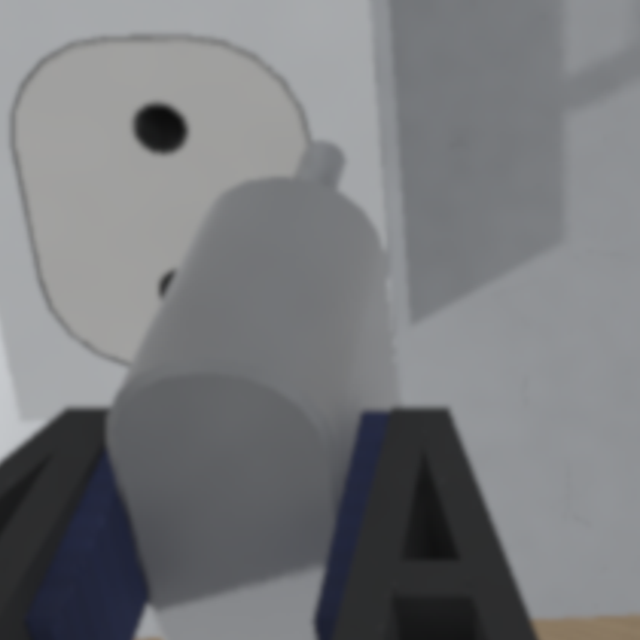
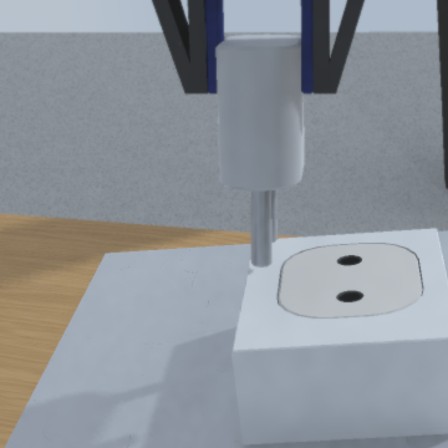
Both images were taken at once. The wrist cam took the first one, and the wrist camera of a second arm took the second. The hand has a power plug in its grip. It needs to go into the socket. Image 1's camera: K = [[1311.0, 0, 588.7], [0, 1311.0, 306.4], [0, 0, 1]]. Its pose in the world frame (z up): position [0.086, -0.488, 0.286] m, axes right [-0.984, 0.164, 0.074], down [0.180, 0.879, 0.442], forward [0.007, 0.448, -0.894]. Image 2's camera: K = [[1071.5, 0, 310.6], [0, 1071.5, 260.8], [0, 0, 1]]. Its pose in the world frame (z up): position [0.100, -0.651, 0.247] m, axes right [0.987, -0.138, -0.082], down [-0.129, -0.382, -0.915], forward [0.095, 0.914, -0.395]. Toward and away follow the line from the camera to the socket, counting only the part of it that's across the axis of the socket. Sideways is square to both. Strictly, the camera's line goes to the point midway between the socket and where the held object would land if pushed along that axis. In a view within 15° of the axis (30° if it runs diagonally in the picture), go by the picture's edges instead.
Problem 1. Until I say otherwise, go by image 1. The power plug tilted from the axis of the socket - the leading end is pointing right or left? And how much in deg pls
1° right

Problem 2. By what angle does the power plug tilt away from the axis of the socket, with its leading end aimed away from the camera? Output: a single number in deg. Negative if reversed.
-9

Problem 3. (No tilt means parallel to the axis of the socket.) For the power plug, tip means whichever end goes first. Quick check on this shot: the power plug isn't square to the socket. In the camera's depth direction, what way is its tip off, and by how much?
Toward the camera, 9°
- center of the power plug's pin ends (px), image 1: (334, 238)
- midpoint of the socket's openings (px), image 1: (172, 212)
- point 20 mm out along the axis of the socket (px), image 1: (128, 292)
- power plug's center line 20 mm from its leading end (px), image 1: (299, 350)
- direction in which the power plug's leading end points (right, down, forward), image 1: [0.00, -0.56, 0.83]
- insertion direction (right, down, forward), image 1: [-0.07, -0.44, 0.89]
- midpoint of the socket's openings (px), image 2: (349, 277)
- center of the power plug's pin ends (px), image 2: (264, 252)
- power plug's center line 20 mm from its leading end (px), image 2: (263, 161)
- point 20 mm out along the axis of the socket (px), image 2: (343, 191)
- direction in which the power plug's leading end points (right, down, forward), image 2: [0.00, 0.96, 0.28]
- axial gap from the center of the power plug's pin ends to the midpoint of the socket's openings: 6.9 mm
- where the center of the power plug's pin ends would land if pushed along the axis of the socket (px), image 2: (267, 281)
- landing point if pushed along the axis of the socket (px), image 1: (340, 213)
